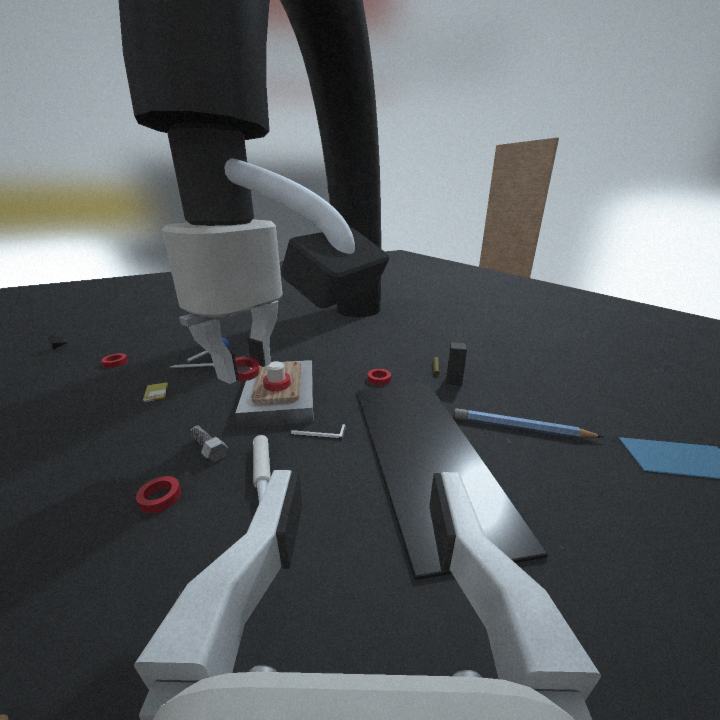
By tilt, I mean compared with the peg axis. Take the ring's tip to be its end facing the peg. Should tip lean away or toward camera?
toward
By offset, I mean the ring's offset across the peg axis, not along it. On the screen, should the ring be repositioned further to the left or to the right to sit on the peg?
It should be repositioned further to the right.
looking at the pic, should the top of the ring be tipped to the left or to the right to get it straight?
left
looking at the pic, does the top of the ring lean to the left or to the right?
right
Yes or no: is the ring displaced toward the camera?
Yes
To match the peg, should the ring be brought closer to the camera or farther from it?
Farther
